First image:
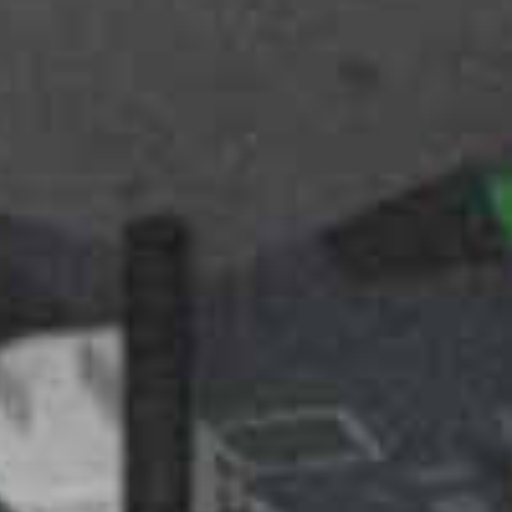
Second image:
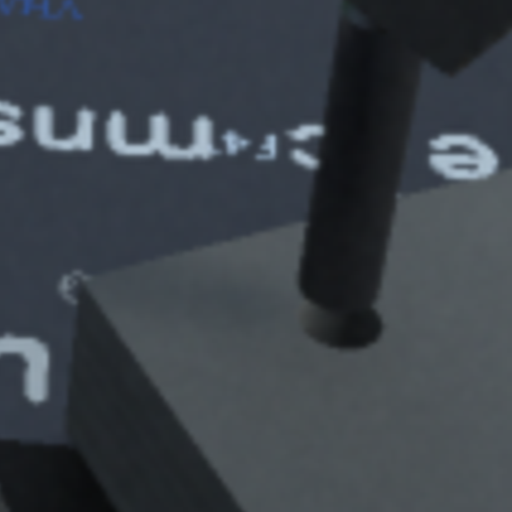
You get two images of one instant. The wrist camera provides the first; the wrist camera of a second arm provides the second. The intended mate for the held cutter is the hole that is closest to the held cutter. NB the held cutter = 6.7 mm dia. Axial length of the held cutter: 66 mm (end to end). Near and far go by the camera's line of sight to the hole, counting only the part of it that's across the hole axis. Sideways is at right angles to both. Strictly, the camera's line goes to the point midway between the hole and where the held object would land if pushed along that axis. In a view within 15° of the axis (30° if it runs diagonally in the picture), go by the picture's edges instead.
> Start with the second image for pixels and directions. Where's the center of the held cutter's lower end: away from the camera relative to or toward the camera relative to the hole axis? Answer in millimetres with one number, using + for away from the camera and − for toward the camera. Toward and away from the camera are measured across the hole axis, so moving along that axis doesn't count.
+0.1
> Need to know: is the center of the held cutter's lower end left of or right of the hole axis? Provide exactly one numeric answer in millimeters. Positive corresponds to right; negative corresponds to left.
-0.7
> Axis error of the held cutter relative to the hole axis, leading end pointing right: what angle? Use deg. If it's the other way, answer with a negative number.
+1
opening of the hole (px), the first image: (155, 192)
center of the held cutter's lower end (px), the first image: (156, 224)
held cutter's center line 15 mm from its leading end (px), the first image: (157, 371)
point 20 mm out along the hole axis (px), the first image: (159, 386)
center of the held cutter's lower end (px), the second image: (336, 292)
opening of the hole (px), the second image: (340, 320)
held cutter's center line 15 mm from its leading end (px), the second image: (361, 154)
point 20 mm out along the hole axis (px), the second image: (378, 141)
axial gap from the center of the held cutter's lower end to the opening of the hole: 3.1 mm
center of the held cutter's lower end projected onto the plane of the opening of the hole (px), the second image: (331, 318)
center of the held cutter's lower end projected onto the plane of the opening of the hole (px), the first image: (156, 195)
